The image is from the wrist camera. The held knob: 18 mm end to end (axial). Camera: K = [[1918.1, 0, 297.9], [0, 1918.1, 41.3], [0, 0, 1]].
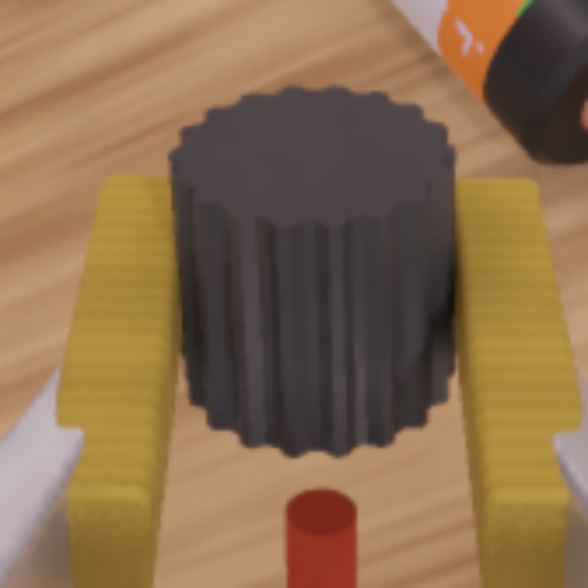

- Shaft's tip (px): [320, 511]
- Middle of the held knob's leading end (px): [319, 372]
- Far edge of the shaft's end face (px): [320, 488]
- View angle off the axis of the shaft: 51°
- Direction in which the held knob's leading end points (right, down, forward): [0.03, 0.89, 0.45]
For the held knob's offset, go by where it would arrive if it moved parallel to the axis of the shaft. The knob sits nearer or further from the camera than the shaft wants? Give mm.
Further, 1.2 mm.
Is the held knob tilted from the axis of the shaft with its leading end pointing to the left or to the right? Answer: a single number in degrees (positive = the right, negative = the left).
1
